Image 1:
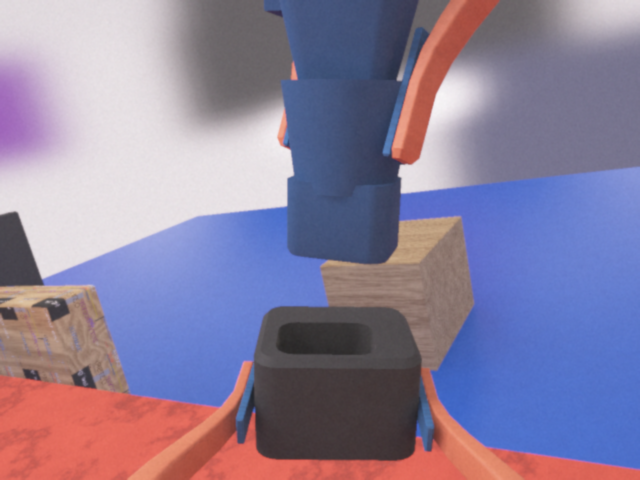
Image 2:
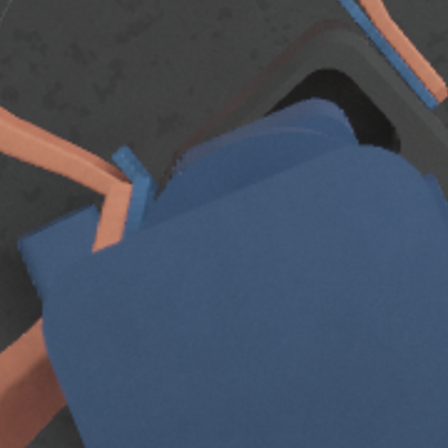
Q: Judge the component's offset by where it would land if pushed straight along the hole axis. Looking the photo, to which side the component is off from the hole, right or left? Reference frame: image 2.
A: Left
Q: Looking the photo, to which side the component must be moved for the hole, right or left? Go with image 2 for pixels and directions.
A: Right
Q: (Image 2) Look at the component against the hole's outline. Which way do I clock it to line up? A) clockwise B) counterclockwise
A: B
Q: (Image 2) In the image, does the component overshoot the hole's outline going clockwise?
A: Yes.
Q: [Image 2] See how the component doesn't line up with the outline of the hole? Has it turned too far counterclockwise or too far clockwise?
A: clockwise
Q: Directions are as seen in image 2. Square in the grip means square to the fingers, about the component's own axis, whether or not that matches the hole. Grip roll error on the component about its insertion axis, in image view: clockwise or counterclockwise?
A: counterclockwise
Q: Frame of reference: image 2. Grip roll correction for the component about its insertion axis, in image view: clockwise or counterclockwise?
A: clockwise
